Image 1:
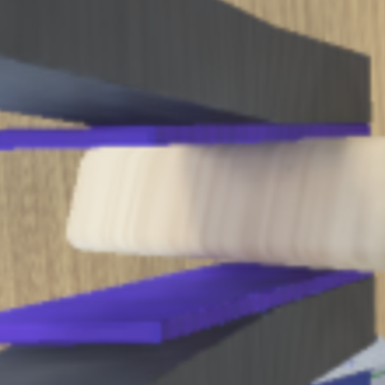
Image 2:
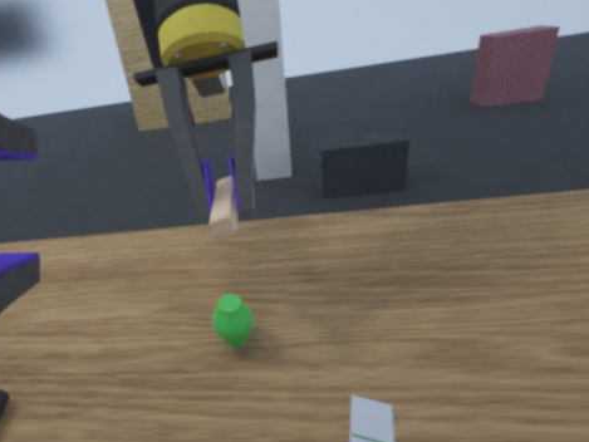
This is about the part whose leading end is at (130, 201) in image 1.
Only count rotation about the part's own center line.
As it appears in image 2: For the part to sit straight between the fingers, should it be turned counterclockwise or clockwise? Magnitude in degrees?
Clockwise, 12°
